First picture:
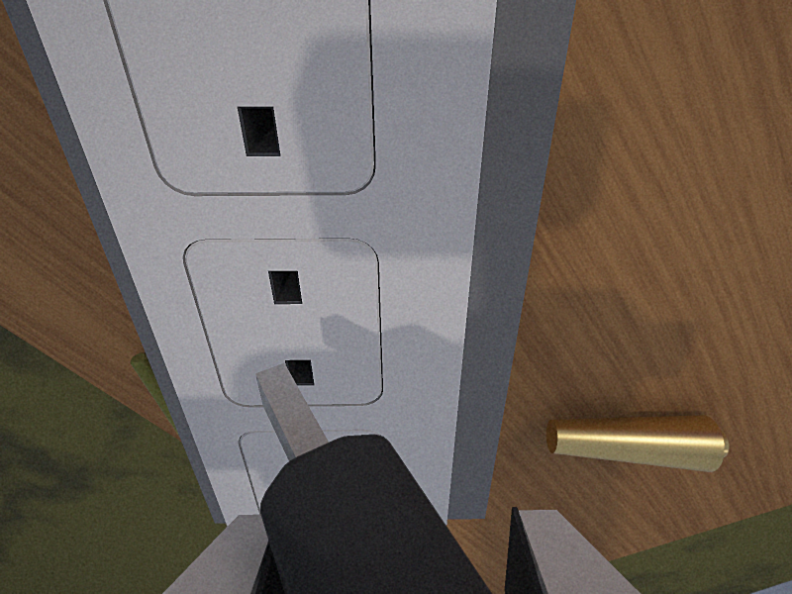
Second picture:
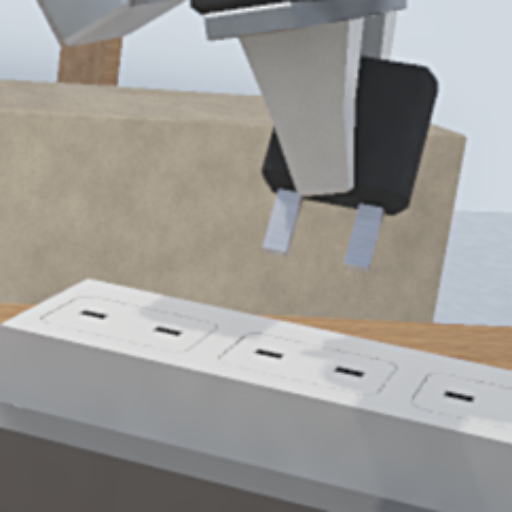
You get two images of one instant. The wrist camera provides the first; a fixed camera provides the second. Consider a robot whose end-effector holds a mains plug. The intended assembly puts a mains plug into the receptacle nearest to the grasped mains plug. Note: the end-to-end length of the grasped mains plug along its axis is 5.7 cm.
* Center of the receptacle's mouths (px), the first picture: (293, 333)
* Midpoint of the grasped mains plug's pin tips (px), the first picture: (283, 433)
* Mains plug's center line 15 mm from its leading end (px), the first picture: (322, 514)
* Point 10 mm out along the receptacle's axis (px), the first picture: (284, 370)
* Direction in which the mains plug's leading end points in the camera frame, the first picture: [-0.50, -0.51, 0.69]
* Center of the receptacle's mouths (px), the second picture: (308, 362)
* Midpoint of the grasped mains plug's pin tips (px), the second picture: (315, 261)
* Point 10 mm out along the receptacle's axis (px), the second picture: (314, 326)
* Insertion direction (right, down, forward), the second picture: [-0.12, 0.95, 0.28]
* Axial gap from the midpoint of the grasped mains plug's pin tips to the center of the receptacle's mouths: 0.0265 m
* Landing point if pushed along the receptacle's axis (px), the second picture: (299, 357)
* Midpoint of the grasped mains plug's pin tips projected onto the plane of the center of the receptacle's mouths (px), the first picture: (306, 320)
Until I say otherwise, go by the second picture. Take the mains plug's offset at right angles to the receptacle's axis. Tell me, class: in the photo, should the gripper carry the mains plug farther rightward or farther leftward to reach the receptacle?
It should carry it farther rightward.
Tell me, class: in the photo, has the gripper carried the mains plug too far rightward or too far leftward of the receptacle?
It has carried it too far leftward.
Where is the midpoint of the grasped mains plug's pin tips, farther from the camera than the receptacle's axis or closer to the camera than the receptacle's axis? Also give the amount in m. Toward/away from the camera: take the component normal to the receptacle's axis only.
0.0036 m farther
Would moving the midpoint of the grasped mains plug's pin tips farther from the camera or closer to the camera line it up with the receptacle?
Closer
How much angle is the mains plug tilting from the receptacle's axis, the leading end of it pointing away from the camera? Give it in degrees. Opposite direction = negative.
-29
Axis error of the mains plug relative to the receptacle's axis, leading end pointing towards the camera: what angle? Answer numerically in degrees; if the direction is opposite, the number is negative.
29
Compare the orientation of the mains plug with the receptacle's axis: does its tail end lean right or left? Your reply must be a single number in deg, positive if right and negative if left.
6
